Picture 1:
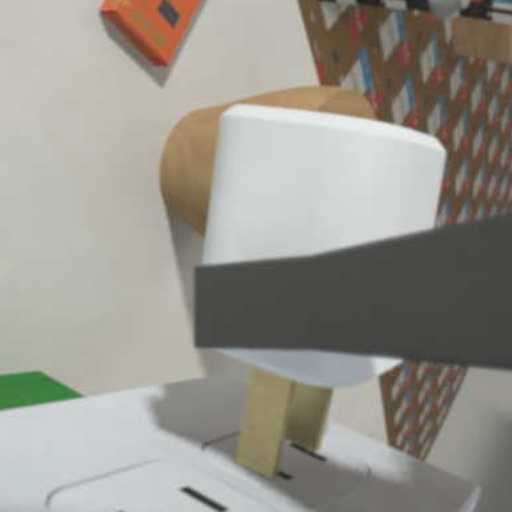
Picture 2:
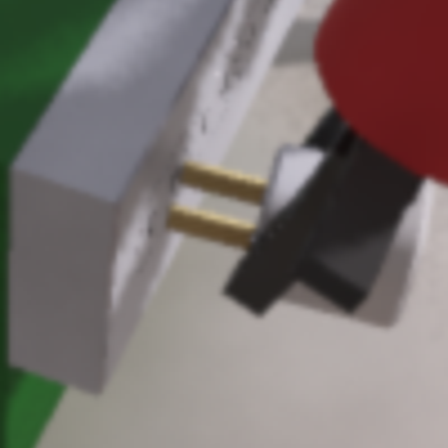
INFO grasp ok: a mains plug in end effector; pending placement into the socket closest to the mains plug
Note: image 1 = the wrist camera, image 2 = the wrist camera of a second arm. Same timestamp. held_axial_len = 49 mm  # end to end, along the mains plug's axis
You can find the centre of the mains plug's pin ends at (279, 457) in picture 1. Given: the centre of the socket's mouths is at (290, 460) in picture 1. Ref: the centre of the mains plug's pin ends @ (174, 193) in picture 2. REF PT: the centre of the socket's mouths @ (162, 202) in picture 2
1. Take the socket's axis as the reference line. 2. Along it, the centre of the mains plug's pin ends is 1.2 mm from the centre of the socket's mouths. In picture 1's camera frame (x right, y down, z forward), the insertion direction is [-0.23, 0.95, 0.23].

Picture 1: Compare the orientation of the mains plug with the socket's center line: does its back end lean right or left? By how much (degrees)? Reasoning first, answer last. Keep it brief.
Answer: Tip at (279, 457)
30 mm back along its center line: (316, 261)
If it were straight, that would be at (336, 263)
The difference has a component of 19.3 px left
At about 7.21 px/mm, that's 19.3 / 7.21 = 2.7 mm
Its back end leans asin(2.7 / 30) = 5° that way, so its tip points right
Answer: 5 deg left
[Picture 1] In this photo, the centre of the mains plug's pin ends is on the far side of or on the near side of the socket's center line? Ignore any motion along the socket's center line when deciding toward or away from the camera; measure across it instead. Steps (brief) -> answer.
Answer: Picture 1: tip at (279, 457), socket at (290, 460)
Picture 2: tip at (174, 193), socket at (162, 202)
Let g be the gap along the axis, d the offset away from picture 1's camera, and s the offset to the right in picture 1
s ≈ -1.8 mm
In picture 1 it looks -0.1 mm out along the axis: 0.93 g + 0.36 d = -0.1
In picture 2 it looks -2.4 mm across the axis (down is positive): 0.95 d - 0.32 s = -2.4
Solving: g = 1.1 mm, d = -3.1 mm
Answer: Near side
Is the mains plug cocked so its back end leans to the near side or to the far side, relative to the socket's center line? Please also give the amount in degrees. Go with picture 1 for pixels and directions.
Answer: 6 deg to the near side
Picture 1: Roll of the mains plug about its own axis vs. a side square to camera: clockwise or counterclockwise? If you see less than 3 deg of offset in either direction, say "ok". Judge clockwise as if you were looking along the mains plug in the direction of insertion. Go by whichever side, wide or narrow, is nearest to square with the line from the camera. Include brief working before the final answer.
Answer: Across its tip, its midline runs from (262, 449) to (296, 465)
Square to the camera, that would run from (259, 453) to (299, 461)
So it's rolled about 27° clockwise
Answer: Clockwise
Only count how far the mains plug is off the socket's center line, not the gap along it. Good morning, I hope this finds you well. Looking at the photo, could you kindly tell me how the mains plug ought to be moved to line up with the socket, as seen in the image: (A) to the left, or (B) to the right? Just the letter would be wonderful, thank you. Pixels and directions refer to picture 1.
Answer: B
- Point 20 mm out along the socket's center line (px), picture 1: (328, 338)
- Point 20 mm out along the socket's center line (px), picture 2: (258, 235)
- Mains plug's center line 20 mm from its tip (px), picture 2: (272, 219)
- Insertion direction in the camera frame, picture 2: [-0.93, -0.32, 0.17]
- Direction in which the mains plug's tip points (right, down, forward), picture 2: [-0.97, -0.25, 0.05]
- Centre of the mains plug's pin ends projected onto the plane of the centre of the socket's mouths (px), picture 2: (168, 191)
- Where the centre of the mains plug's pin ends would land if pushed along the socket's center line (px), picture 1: (277, 463)
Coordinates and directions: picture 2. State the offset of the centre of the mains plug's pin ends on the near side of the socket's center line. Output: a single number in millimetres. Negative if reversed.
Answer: -2.7
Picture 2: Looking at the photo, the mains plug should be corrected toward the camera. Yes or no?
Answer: Yes
